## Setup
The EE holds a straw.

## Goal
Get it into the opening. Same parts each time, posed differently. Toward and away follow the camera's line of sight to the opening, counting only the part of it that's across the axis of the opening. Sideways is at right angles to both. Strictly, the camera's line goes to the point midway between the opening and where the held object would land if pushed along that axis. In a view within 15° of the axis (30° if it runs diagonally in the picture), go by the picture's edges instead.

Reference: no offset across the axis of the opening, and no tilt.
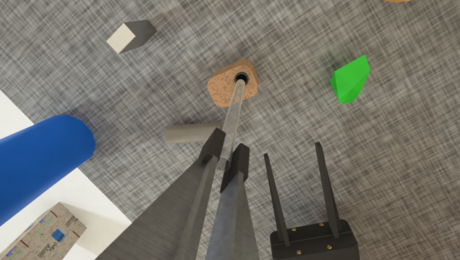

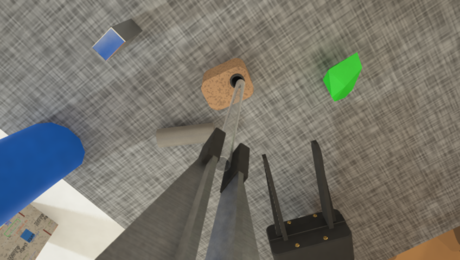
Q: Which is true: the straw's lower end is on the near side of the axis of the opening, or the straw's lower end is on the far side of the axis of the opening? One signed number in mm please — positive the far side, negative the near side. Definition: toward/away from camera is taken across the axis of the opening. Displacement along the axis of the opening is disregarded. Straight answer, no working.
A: 0.0

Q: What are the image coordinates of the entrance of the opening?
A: (237, 81)

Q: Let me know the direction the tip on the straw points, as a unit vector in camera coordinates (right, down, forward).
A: [0.09, -0.39, 0.92]

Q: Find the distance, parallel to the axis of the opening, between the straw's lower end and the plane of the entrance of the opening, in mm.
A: Unclear at this size: roughly 2 to 33 mm. A closer look would help.

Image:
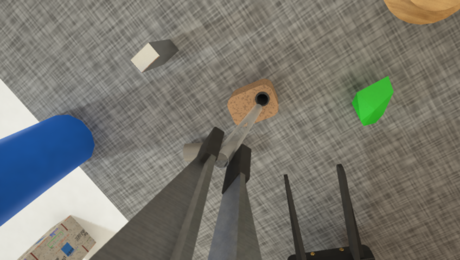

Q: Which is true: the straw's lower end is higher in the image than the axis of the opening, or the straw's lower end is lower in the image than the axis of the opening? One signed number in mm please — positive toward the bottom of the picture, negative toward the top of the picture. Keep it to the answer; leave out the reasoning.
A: 6.1

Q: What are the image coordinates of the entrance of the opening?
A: (262, 99)

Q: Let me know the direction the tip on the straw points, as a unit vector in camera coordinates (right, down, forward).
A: [0.20, -0.23, 0.95]

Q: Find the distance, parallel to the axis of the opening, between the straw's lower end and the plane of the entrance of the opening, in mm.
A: Unclear from nearly end-on: roughly 6 to 38 mm. A side view would help.

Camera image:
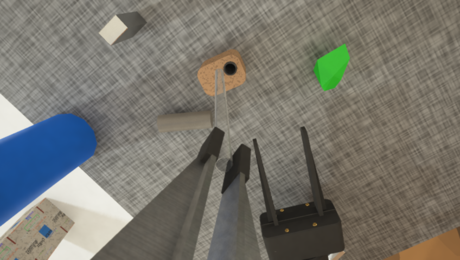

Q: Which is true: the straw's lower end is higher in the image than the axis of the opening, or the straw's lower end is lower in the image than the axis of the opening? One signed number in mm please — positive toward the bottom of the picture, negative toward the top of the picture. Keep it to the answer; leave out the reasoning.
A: -4.4

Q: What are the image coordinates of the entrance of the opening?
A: (230, 69)

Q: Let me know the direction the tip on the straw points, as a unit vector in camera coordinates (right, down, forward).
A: [-0.05, -0.45, 0.89]

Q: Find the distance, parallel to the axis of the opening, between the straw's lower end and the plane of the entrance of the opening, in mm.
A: Unclear from nearly end-on: roughly 30 to 64 mm. A side view would help.

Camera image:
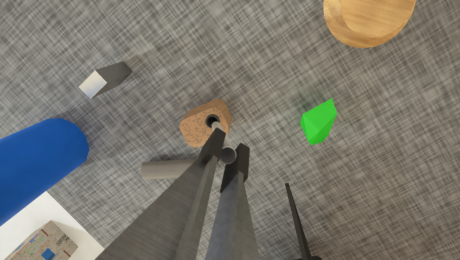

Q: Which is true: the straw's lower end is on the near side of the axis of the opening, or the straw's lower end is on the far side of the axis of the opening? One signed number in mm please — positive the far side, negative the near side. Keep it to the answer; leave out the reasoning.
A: -2.6

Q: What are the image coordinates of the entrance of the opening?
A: (212, 122)

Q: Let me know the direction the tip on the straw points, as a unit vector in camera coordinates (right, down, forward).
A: [-0.08, -0.10, 0.99]

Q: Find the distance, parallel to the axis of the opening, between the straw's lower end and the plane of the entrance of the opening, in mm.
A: Unclear at this size: roughly 6 to 39 mm. A closer look would help.

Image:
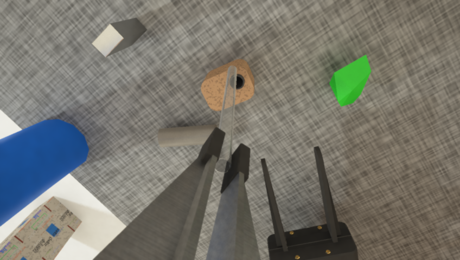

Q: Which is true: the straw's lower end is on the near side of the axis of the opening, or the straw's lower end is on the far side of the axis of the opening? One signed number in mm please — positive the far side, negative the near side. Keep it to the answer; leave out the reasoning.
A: -11.0

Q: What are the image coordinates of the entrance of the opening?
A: (237, 82)

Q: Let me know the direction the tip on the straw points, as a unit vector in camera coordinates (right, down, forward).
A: [0.04, -0.47, 0.88]

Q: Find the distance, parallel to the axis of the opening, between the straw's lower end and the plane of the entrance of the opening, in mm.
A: Unclear at this size: roughly 0 to 25 mm. A closer look would help.

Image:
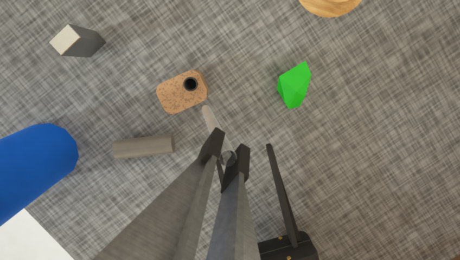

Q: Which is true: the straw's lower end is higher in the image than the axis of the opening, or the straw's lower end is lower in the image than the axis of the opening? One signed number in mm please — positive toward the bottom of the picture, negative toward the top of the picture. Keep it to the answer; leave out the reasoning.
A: 23.8

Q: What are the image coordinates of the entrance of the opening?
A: (190, 84)

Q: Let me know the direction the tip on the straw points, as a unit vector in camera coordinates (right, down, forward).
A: [-0.15, -0.21, 0.97]

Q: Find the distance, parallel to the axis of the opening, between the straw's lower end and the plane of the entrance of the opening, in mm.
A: Unclear from nearly end-on: roughly 11 to 44 mm. A side view would help.

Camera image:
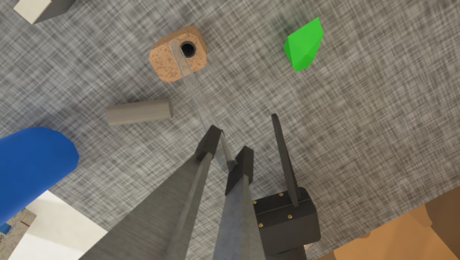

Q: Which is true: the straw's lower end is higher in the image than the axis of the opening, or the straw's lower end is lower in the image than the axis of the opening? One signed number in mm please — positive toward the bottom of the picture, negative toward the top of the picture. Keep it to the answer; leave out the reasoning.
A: -5.8

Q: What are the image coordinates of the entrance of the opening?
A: (187, 50)

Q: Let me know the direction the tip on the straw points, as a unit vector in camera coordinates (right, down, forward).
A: [-0.31, -0.59, 0.74]

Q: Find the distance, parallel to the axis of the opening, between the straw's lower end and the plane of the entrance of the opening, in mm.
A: Unclear from nearly end-on: roughly 0 to 27 mm. A side view would help.
